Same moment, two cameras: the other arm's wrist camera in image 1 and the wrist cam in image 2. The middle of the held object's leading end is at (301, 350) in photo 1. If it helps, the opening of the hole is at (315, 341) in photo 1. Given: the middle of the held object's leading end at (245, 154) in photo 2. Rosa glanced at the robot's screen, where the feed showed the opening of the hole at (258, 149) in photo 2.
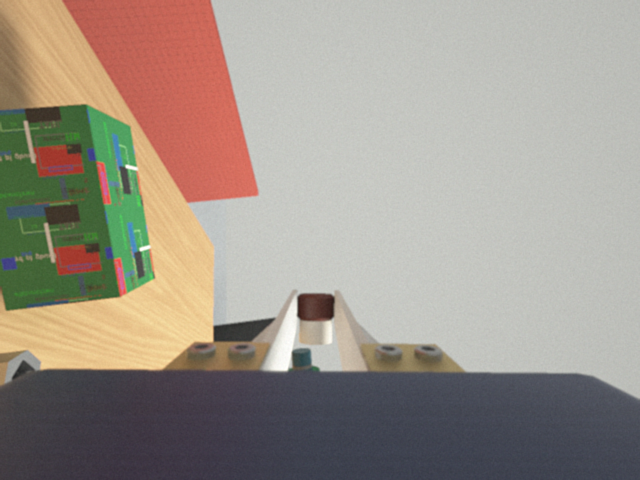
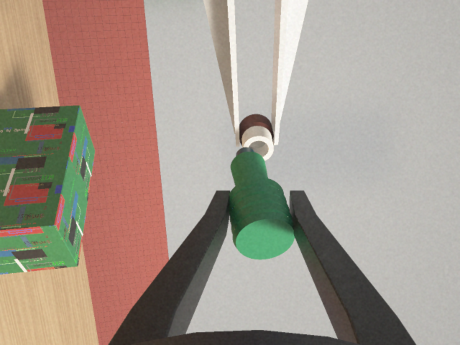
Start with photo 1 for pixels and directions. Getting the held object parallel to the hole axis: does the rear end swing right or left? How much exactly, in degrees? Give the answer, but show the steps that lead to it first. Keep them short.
Tip at (301, 350)
10 mm back along its center line: (302, 370)
If it were straight, that would be at (300, 370)
The difference has a component of 1.7 px right
At about 1.99 px/mm, that's 1.7 / 1.99 = 0.9 mm
Its rear end leans asin(0.9 / 10) = 5° that way, so its tip points left
So: Left, 5°

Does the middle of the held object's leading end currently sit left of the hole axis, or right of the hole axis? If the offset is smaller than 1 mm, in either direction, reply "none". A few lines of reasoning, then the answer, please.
Tip at (301, 350), hole at (315, 341)
Gap along the axis ≈ 4.4 mm
Pushed straight in, it lands at (301, 341)
Its miss has a component of 14.1 px left
Scale that way ≈ 1.97 px/mm
Offset = 14.1 / 1.97 = 7.2 mm
So: Left
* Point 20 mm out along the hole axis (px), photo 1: (314, 382)
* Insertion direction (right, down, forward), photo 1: [0.01, -0.99, 0.11]
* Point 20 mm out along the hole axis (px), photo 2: (261, 171)
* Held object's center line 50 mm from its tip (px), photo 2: (261, 222)
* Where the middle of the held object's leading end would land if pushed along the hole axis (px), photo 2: (244, 150)
